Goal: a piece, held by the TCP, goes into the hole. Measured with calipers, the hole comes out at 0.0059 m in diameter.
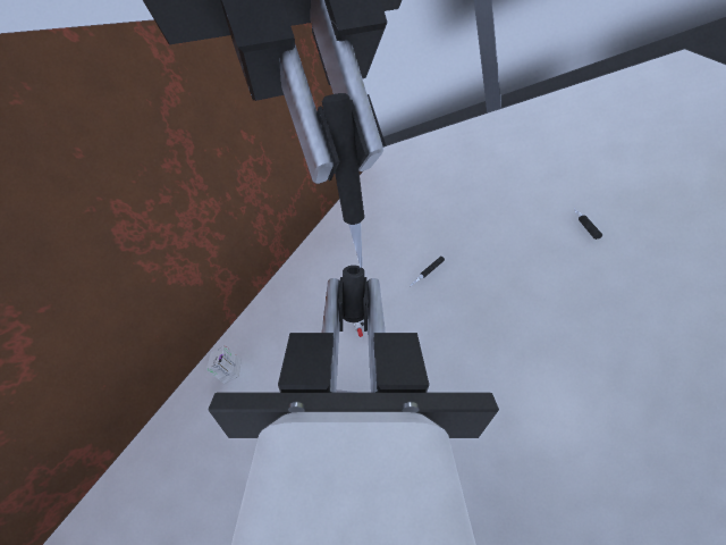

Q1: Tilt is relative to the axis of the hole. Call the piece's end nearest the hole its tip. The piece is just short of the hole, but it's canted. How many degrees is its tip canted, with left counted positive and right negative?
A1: -8°
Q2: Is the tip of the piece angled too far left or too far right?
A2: Too far right
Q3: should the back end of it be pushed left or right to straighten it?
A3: right
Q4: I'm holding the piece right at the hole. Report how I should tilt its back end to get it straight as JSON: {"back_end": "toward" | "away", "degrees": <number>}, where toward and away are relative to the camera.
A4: {"back_end": "away", "degrees": 7}
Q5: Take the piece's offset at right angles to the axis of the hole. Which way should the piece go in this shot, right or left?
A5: It should go left.
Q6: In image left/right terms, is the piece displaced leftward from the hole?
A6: No
